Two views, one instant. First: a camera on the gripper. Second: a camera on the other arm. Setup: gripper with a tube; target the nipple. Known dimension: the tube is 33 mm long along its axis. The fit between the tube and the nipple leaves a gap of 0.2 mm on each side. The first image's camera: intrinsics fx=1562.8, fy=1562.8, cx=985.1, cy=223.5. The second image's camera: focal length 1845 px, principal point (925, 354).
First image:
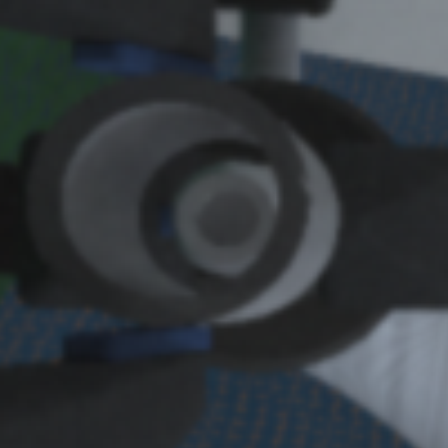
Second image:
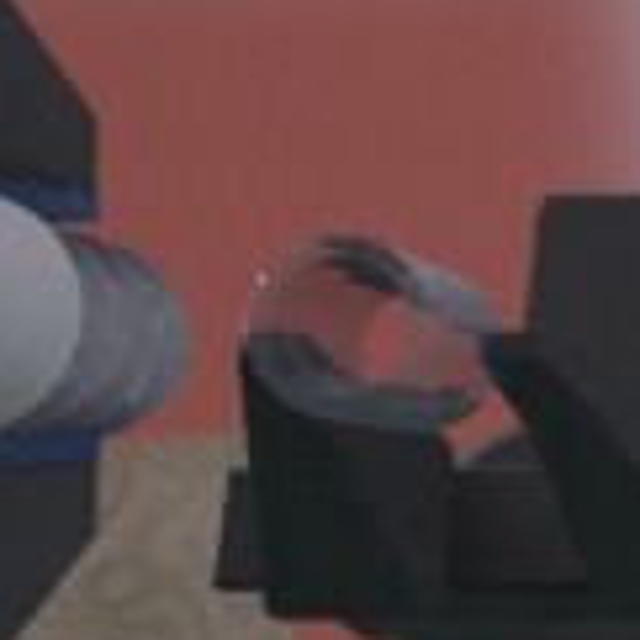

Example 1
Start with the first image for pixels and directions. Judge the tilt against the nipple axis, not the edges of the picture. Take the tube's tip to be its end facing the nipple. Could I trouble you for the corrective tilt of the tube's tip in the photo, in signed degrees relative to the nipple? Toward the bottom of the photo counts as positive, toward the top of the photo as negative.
-2.1°
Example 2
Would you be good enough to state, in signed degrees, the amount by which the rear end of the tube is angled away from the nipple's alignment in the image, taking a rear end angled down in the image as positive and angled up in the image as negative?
-2.1°
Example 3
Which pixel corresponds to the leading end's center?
(226, 217)
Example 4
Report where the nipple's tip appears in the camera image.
(227, 218)
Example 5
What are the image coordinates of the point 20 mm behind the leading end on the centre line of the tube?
(196, 207)
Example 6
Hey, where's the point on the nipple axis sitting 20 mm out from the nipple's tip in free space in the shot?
(204, 216)
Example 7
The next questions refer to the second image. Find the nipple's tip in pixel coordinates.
(118, 346)
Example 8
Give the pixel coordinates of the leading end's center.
(337, 326)
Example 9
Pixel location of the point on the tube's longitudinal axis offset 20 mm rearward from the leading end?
(392, 342)
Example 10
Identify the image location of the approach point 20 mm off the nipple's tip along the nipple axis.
(208, 365)
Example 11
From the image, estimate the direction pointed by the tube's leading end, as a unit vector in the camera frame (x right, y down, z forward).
[-0.04, -0.08, -1.00]
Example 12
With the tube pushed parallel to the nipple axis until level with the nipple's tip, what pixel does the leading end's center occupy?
(117, 256)
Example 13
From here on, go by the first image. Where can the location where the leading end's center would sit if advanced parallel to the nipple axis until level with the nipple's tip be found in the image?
(287, 222)
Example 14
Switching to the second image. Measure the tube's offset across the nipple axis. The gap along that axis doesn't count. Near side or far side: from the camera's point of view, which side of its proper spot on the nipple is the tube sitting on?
Far side
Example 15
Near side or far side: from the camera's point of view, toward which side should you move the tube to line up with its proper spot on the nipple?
Near side
